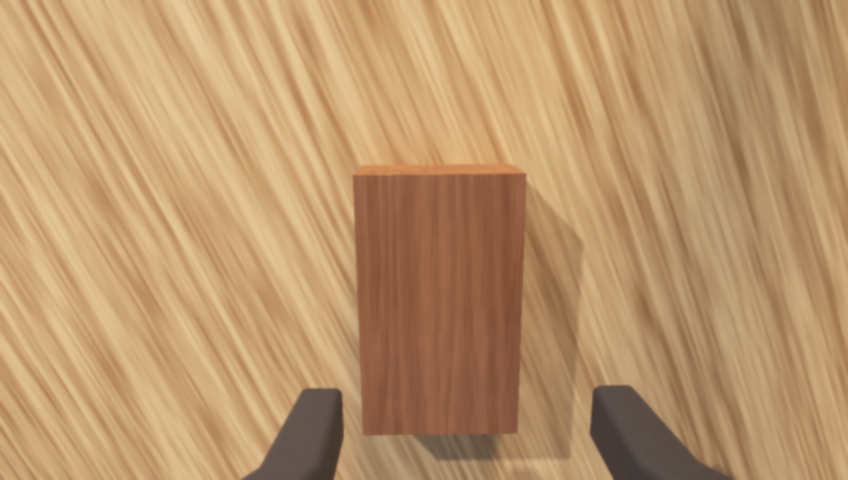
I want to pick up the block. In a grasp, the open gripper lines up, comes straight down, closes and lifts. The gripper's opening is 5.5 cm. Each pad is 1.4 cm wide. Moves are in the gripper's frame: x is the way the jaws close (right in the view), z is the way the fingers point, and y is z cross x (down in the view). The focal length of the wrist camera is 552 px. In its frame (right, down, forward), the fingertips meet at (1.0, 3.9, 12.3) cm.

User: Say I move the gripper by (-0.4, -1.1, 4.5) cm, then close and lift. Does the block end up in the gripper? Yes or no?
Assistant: Yes

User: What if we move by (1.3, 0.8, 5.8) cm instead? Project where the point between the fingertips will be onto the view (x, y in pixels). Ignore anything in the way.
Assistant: (492, 338)
